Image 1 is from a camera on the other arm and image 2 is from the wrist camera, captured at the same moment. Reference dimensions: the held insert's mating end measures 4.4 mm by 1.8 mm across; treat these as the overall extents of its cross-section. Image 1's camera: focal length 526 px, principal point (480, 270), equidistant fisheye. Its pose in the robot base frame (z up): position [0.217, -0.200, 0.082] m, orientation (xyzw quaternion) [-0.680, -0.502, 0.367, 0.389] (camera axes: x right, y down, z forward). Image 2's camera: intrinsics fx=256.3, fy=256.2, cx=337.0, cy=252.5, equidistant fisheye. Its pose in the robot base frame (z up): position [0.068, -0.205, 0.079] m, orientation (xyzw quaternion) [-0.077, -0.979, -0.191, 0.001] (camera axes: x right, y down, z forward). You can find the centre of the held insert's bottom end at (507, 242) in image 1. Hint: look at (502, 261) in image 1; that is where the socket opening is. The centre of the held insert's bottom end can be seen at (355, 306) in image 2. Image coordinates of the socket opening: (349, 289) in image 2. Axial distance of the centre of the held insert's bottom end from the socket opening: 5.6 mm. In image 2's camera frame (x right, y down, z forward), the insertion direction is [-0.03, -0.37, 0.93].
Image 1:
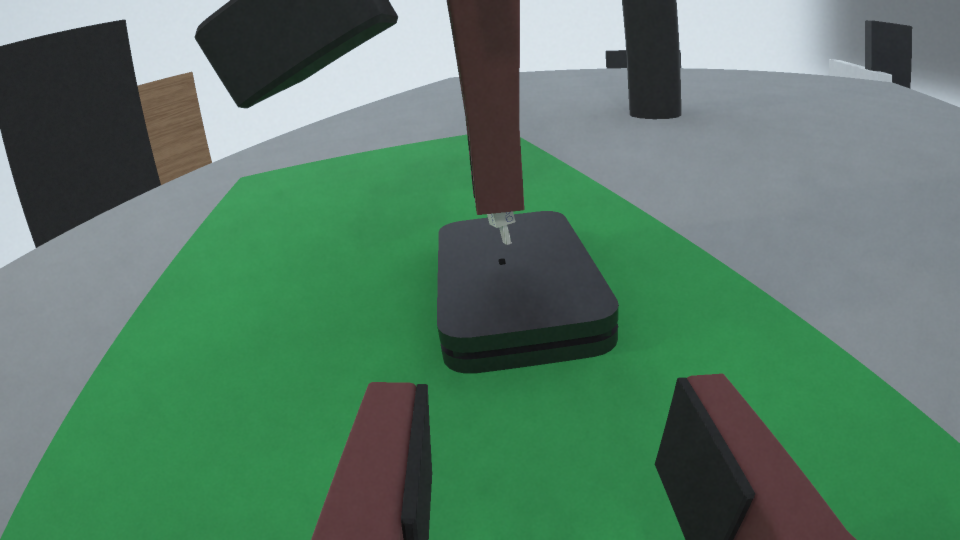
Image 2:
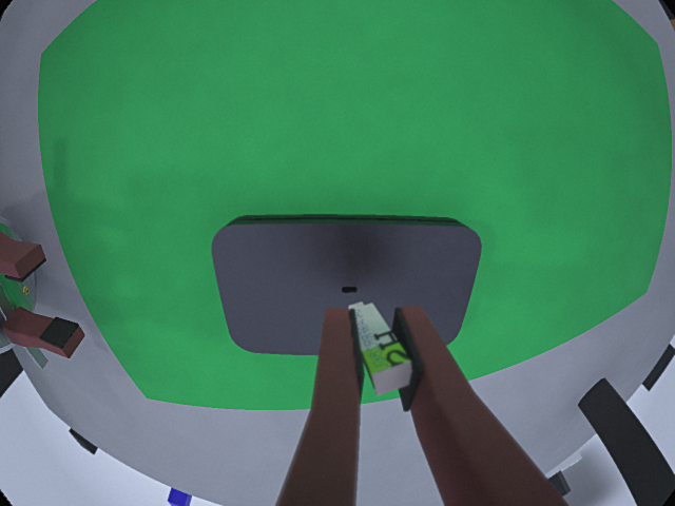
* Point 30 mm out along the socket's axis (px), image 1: (492, 171)
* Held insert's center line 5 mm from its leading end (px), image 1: (503, 228)
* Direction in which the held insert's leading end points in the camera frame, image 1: [0.24, 0.92, 0.31]
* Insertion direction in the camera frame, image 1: [0.11, 0.90, 0.43]
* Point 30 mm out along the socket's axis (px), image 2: (359, 360)
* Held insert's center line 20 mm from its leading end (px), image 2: (375, 344)
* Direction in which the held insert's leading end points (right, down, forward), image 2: [-0.16, -0.25, 0.96]
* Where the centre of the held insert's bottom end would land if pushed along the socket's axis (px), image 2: (354, 296)
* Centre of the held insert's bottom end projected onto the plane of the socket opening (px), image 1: (508, 258)
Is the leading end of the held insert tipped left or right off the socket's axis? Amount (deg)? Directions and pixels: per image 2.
8° left
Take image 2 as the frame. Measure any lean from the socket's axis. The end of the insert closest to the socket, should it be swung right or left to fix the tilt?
It should be swung right.
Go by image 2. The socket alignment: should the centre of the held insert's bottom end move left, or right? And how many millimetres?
1.1 mm left
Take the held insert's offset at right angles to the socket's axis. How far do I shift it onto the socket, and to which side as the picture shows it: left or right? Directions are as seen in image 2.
1.1 mm to the left
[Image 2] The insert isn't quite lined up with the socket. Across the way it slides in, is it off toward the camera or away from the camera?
away
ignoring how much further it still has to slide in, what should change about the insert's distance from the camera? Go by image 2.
make it closer
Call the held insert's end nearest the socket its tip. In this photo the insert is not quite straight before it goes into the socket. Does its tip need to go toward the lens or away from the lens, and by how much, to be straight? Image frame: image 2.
Toward the lens, 6°
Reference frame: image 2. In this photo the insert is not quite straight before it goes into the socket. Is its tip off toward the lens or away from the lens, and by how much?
Away from the lens, 6°
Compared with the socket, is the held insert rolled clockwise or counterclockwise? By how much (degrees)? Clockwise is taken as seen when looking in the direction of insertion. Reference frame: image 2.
14° counterclockwise
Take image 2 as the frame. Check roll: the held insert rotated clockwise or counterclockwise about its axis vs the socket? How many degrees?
14° counterclockwise
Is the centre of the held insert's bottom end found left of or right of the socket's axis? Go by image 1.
Right
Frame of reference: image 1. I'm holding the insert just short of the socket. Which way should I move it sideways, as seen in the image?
Left.
